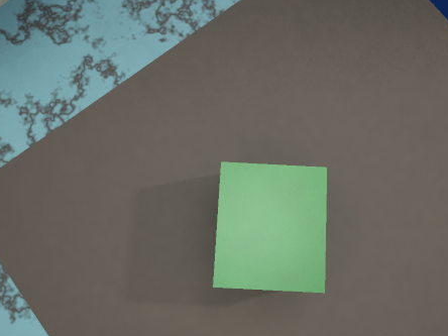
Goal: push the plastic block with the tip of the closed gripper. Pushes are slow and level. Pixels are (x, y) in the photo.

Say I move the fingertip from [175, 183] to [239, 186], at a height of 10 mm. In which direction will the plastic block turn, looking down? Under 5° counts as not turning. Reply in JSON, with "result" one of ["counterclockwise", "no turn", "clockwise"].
{"result": "clockwise"}
